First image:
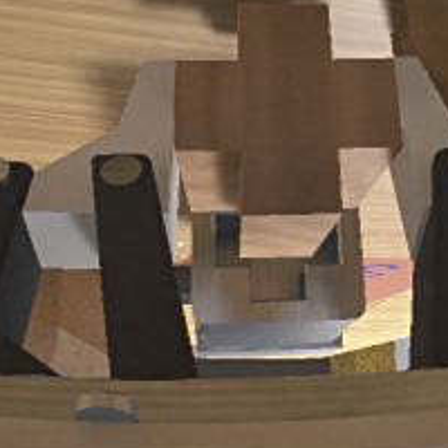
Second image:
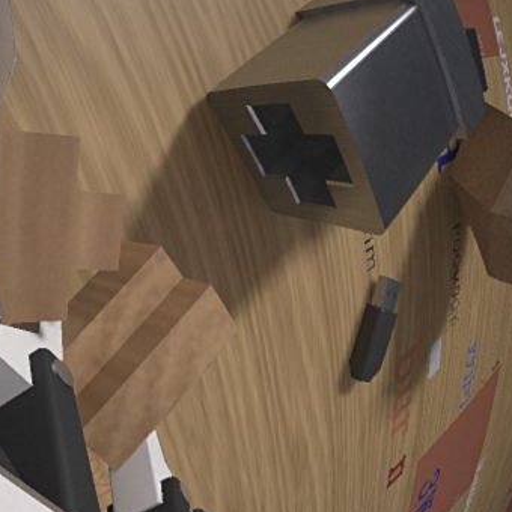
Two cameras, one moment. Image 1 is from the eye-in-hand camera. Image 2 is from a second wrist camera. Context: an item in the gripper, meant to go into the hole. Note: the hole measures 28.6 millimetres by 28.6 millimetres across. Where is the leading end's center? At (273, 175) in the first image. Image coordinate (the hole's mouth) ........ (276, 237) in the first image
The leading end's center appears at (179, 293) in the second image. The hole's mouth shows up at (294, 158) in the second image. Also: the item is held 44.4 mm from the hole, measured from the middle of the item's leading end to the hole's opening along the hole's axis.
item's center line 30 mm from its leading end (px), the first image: (285, 118)
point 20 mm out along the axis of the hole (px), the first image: (282, 213)
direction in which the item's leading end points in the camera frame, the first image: [-0.02, 0.34, 0.94]
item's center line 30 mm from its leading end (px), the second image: (82, 401)
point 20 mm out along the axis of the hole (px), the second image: (244, 208)
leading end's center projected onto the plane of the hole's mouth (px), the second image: (300, 169)
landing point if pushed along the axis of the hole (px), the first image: (263, 239)
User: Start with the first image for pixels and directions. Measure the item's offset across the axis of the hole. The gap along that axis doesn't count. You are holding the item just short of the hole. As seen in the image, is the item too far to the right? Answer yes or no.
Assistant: No
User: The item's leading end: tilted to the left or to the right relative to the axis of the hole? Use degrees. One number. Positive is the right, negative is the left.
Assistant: 0
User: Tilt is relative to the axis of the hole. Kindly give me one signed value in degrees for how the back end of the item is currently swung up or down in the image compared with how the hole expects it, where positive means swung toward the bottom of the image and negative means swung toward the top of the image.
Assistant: +5°
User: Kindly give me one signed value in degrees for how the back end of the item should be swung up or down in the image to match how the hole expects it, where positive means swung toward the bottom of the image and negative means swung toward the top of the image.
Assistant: -5°
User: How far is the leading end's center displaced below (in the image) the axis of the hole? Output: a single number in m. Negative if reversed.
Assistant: +0.0003
